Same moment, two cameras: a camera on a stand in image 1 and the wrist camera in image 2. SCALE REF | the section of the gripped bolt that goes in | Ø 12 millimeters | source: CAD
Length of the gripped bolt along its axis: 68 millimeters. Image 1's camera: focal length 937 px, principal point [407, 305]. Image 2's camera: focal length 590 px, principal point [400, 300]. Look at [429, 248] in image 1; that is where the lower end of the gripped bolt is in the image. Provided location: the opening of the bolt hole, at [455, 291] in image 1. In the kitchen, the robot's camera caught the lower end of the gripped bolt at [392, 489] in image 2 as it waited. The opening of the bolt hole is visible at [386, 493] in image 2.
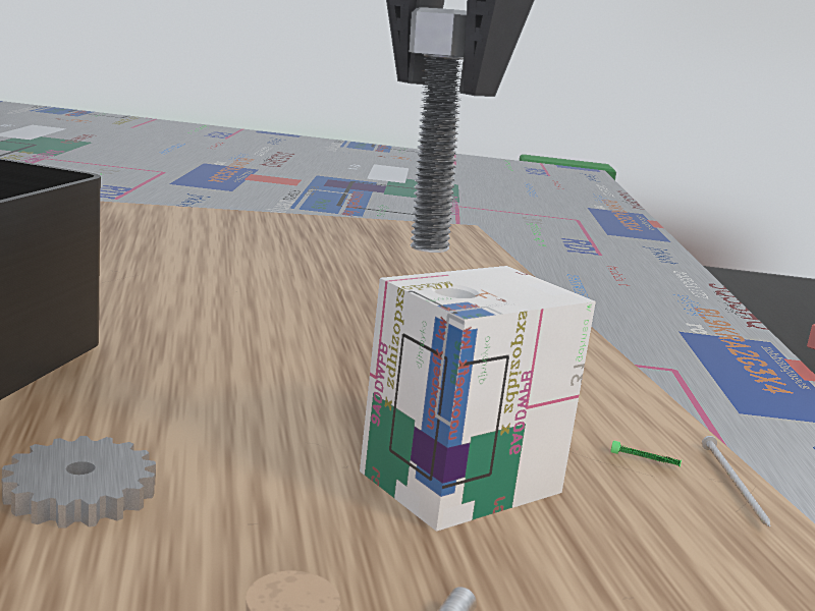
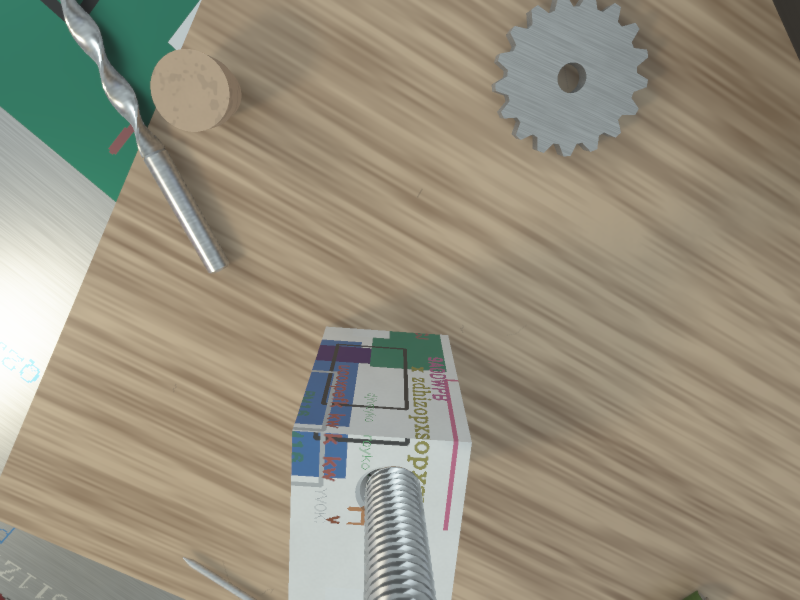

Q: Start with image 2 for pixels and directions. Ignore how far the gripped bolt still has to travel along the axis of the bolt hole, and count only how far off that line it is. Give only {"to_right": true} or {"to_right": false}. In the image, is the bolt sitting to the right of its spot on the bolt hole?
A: {"to_right": true}
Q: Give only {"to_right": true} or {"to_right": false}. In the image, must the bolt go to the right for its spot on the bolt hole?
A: {"to_right": false}
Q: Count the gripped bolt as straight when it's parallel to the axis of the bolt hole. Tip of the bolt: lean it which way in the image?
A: Right
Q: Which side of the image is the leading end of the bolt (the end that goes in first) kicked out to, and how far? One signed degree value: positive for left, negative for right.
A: 3°
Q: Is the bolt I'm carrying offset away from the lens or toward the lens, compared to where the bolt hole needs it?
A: It's offset toward the lens.
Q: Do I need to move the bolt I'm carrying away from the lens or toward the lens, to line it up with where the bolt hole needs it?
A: I need to move it away from the lens.
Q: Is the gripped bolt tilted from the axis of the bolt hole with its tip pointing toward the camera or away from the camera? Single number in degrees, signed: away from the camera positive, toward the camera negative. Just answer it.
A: +1
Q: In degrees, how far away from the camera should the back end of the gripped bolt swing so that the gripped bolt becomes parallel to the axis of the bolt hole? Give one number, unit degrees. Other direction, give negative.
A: +1
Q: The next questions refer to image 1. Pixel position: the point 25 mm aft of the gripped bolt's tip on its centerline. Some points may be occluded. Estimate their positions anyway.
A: [436, 164]
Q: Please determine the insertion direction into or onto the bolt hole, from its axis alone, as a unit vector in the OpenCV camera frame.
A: [-0.11, 0.95, 0.30]
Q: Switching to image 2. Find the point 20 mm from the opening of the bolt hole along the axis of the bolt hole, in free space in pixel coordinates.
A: [384, 553]
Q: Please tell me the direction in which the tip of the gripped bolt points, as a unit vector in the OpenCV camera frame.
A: [-0.05, -0.30, 0.95]
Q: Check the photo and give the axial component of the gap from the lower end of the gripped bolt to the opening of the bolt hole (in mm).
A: 14.1 mm
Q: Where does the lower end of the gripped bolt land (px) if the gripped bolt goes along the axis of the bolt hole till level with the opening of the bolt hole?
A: [393, 451]
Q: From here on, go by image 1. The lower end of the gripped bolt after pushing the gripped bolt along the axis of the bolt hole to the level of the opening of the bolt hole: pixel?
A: [424, 293]
